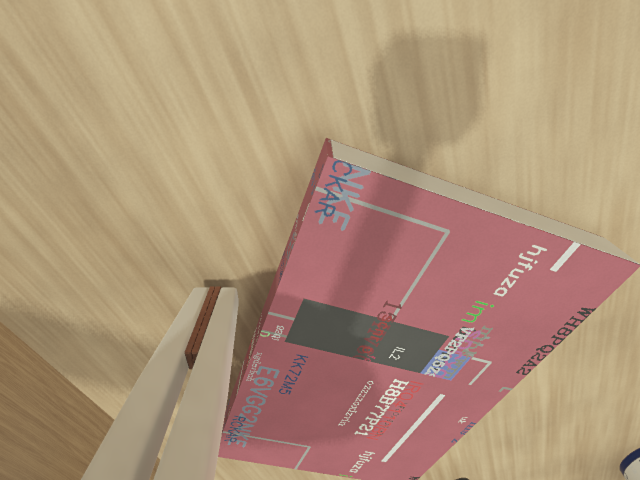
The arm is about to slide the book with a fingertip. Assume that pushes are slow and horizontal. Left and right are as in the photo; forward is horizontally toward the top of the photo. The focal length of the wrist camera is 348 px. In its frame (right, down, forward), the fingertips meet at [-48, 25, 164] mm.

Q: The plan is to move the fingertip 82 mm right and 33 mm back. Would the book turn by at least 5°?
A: Yes.

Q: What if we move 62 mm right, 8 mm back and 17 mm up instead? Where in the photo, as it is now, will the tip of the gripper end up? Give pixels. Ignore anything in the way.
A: [350, 332]
